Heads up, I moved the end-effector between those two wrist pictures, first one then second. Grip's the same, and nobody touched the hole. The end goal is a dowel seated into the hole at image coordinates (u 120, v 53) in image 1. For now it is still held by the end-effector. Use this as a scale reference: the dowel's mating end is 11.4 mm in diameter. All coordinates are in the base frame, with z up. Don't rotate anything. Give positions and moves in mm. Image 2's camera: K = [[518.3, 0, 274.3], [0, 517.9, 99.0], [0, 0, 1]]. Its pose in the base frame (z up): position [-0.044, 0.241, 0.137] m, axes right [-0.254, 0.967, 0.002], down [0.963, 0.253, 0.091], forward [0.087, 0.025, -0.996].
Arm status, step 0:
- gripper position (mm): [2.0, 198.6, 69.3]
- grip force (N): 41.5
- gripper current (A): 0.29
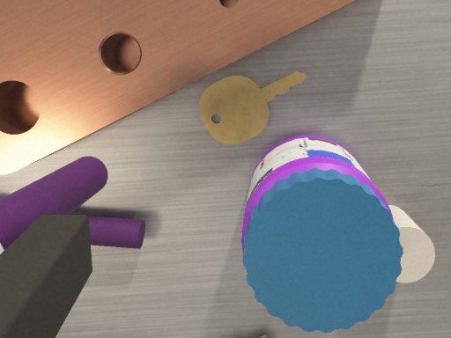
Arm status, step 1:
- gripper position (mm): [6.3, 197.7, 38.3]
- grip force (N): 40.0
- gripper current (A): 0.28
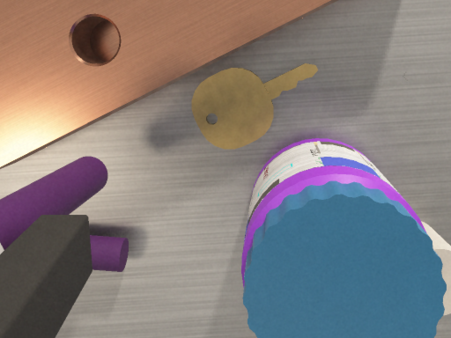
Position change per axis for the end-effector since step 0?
[4.3, -0.9, -31.0]
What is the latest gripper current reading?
0.28 A
